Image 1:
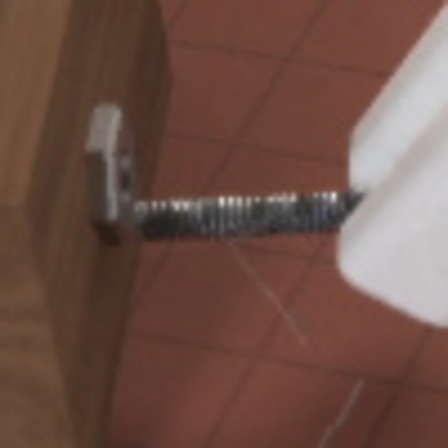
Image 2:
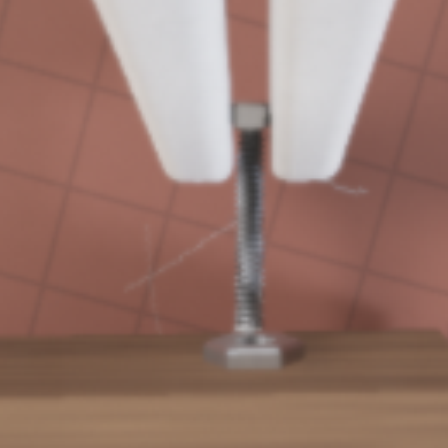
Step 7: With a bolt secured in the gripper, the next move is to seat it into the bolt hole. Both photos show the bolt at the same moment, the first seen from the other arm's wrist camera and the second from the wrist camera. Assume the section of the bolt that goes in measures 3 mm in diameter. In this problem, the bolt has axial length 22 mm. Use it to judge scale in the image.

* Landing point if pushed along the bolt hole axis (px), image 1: (136, 222)
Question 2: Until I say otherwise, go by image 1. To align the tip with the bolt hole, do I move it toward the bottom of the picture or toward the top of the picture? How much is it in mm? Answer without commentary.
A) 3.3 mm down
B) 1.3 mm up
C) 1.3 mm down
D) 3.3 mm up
D
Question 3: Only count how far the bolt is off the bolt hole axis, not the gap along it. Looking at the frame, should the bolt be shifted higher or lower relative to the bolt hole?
Higher
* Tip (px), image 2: (249, 328)
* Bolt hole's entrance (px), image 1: (125, 175)
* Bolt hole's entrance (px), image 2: (254, 340)
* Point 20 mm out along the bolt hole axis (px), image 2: (250, 128)
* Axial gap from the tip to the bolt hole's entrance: 0.2 mm
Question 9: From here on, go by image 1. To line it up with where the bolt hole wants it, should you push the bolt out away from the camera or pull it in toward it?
Pull in
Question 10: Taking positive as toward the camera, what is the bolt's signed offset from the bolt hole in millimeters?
-3.4 mm
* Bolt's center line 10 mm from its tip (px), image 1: (279, 215)
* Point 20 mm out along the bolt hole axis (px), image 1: (414, 167)
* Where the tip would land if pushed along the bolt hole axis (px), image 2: (249, 331)
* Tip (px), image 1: (139, 222)
